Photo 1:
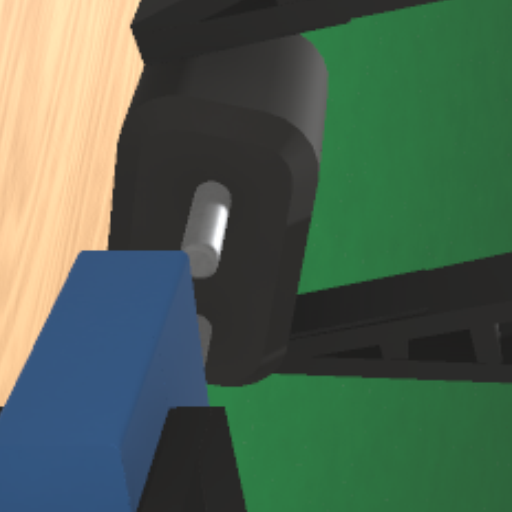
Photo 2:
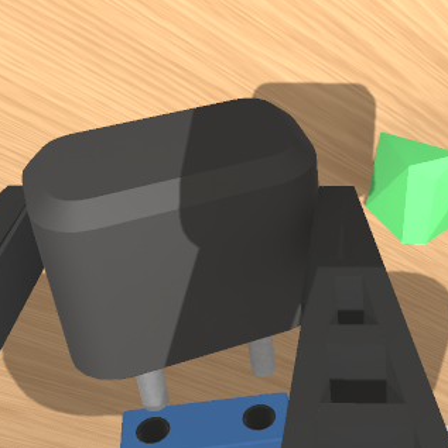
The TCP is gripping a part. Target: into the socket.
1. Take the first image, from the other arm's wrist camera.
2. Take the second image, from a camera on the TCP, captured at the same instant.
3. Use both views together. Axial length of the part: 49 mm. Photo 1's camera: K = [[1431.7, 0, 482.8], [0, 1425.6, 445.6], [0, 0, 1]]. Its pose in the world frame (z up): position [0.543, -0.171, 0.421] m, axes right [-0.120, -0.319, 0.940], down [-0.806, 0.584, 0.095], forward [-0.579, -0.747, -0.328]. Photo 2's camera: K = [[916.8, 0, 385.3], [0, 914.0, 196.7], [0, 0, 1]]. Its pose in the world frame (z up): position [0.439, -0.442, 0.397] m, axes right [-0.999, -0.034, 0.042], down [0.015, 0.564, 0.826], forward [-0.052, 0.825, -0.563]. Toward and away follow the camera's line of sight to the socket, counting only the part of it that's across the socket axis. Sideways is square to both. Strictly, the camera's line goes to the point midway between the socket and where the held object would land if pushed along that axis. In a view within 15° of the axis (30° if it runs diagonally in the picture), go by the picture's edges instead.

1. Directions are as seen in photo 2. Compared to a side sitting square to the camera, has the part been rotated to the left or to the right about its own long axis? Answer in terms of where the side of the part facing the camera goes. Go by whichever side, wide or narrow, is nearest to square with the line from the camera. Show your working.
Across its leading end, its midline runs from (144, 407) to (275, 366)
Square to the camera, that would run from (143, 401) to (277, 372)
So it's rolled about 7° to the right
=> right

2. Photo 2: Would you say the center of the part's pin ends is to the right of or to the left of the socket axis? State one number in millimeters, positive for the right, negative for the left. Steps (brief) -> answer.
Leading end at (211, 386), socket at (206, 423)
Gap along the axis ≈ 11.4 mm
Pushed straight in, it lands at (217, 429)
Its miss has a component of 10.0 px to the right
Scale that way ≈ 5.66 px/mm
Offset = 10.0 / 5.66 = 1.8 mm
=> 1.8

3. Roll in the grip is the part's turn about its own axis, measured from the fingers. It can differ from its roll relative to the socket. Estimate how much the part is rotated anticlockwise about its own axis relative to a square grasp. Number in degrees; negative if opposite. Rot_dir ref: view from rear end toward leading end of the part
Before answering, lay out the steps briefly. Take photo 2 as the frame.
Across its leading end, its midline runs from (144, 407) to (275, 366)
Square in the fingers, that would run from (145, 386) to (277, 387)
So it's rolled about 25° anticlockwise
=> 25

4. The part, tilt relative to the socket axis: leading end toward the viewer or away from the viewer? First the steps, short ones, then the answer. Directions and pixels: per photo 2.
Leading end at (211, 386)
30 mm back along its center line: (186, 250)
If it were straight, that would be at (192, 255)
The difference has a component of 5.6 px away from the viewer
At about 4.13 px/mm, that's 5.6 / 4.13 = 1.4 mm
Its rear end leans asin(1.4 / 30) = 3° that way, so its leading end points toward the viewer
=> toward

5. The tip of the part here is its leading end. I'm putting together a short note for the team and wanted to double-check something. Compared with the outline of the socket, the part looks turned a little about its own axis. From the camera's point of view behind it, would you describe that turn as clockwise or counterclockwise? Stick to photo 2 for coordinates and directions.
Counterclockwise

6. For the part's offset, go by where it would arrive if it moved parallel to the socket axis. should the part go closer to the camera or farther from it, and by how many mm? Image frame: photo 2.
farther from the camera, 1.8 mm

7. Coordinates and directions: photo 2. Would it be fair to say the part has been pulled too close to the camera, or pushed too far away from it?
pulled

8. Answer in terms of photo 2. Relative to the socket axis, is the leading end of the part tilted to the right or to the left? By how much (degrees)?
1° right

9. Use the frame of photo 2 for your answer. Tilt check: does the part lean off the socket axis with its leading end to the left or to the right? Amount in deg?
1° right
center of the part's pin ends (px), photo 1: (188, 334)
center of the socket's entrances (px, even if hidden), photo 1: (153, 373)
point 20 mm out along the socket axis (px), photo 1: (184, 283)
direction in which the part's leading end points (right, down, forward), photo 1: [0.04, 0.61, -0.79]
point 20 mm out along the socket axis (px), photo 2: (194, 346)
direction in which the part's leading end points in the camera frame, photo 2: [0.02, 0.82, 0.57]
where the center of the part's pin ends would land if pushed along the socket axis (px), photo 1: (170, 388)
